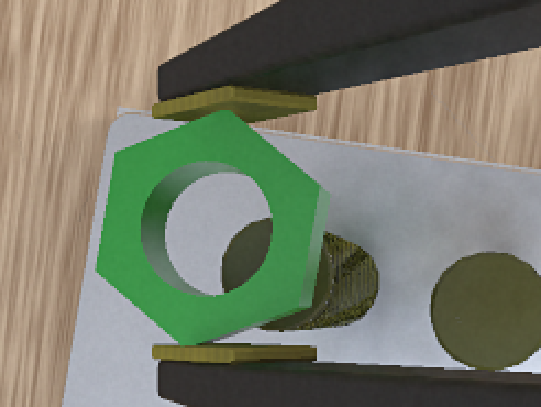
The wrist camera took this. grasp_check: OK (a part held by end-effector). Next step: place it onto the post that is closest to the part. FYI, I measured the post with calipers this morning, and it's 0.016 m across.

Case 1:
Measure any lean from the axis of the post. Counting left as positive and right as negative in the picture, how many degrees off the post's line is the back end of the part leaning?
-2°
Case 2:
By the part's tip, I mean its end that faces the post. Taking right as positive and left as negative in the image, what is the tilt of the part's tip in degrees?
-2°
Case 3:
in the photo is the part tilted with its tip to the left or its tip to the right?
left
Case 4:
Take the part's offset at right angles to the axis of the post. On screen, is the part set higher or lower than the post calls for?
higher
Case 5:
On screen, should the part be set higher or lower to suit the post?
lower
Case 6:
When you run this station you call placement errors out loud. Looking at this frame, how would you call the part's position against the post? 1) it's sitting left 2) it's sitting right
1
